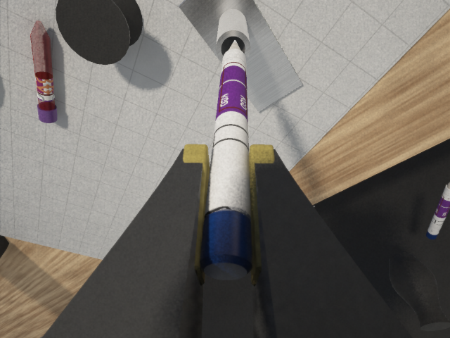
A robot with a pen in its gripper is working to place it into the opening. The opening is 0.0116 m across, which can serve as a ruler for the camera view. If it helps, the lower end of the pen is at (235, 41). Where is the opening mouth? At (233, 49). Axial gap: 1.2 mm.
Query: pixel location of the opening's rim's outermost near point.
(232, 36)
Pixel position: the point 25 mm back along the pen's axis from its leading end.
(234, 65)
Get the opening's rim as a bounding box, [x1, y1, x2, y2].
[221, 36, 245, 61]
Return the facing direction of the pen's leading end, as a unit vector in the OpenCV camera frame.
[0.04, -0.72, 0.69]
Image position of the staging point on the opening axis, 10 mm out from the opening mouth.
(233, 56)
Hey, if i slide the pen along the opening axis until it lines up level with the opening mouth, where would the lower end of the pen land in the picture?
(235, 40)
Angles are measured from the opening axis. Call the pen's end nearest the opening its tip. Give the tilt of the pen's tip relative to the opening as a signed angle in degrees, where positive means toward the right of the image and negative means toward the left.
+2°
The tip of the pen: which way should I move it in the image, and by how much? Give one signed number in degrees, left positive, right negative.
2°
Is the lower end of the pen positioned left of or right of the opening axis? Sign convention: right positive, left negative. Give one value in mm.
1.0
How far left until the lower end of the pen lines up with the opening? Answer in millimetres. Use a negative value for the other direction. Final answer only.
1.0
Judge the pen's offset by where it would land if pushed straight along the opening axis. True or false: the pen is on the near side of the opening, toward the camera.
True
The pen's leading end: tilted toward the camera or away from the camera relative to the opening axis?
toward
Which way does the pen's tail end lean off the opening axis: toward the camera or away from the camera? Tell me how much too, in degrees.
3 degrees away
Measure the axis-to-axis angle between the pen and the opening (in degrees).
4
